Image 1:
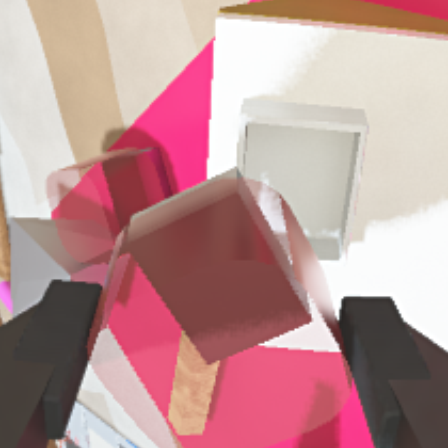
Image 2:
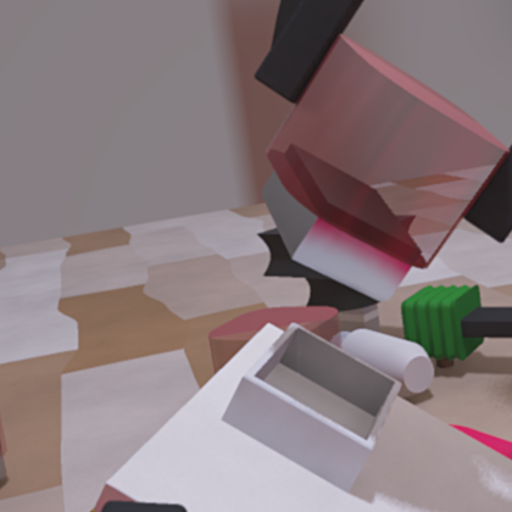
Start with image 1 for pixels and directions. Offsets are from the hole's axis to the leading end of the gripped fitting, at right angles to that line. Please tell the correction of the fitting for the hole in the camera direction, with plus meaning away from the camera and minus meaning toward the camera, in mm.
-1.2 mm
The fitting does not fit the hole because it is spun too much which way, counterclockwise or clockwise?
counterclockwise
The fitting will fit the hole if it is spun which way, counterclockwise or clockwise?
clockwise
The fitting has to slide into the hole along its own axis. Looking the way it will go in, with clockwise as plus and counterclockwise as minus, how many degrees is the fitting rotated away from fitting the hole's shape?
-31°
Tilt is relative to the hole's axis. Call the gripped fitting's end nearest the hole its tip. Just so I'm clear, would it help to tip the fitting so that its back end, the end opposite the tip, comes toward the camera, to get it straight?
No
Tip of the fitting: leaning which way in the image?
Left
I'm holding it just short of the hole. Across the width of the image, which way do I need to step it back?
To the right.
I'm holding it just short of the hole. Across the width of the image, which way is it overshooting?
To the left.
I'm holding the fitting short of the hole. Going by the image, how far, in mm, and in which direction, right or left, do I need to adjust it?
14.6 mm, right
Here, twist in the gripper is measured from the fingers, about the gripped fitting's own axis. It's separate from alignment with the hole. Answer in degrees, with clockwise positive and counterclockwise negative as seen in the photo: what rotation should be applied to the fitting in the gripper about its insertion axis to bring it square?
+31°
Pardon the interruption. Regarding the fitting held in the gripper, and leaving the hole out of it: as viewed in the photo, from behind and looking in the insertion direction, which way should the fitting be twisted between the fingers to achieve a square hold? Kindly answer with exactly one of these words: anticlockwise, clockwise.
clockwise
